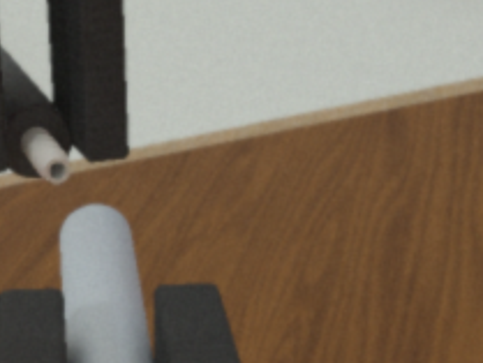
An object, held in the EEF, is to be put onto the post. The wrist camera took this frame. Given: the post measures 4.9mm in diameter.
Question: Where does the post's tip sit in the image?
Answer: (57, 170)
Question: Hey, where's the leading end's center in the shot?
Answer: (95, 237)
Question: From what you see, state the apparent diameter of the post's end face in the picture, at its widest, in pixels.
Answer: 27 px
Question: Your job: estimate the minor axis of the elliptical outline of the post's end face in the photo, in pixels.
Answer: 25 px
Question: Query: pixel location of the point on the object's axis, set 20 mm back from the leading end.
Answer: (102, 301)
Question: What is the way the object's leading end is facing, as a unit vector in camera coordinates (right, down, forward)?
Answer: [-0.03, -0.46, 0.89]
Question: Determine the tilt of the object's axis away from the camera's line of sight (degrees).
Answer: 22°
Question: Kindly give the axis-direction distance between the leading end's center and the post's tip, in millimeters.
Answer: 23.2 mm
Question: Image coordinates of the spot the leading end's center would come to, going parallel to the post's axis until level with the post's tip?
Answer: (55, 182)
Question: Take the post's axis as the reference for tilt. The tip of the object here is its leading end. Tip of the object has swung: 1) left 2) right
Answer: 2
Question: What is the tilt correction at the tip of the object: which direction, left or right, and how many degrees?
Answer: Left, 12°
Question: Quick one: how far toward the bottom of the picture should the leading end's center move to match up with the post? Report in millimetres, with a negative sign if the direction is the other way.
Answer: -1.8
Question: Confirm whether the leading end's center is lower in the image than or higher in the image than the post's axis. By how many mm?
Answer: lower, 1.8 mm
